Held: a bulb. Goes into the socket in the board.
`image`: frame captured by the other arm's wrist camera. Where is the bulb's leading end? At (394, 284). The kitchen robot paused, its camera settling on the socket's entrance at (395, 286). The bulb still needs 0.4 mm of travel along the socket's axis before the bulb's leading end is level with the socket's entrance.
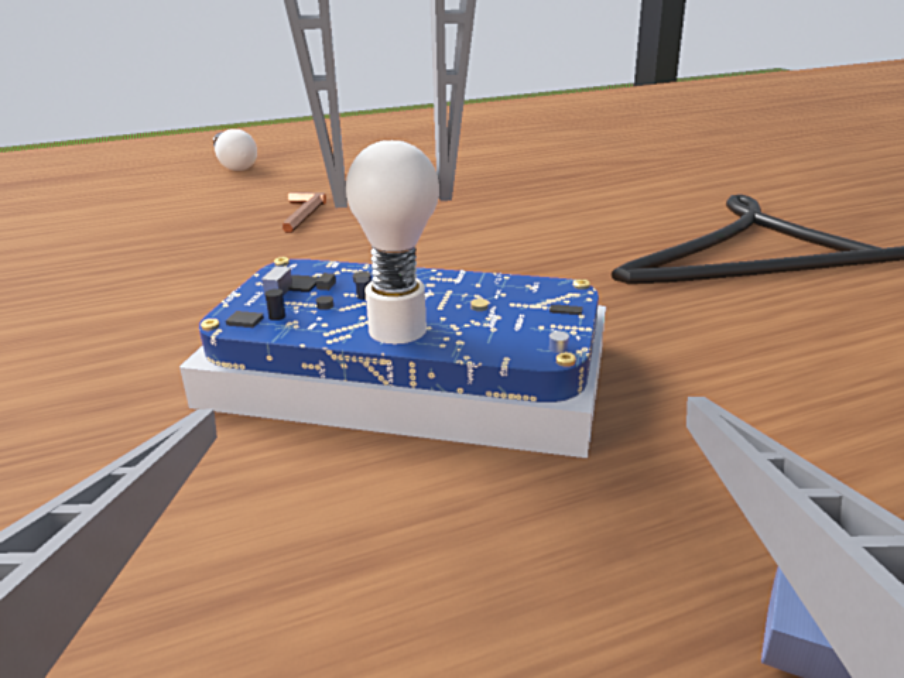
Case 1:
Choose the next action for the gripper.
Tilt the bulb's top 2.4 degrees left, pivoting on its bottom. Then push it straight in.
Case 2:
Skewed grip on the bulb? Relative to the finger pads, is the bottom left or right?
left
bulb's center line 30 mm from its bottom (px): (392, 173)
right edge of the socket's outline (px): (419, 285)
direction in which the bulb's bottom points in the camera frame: [-0.02, 0.88, 0.47]
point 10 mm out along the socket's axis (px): (392, 251)
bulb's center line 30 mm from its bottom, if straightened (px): (387, 173)
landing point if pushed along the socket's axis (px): (394, 286)
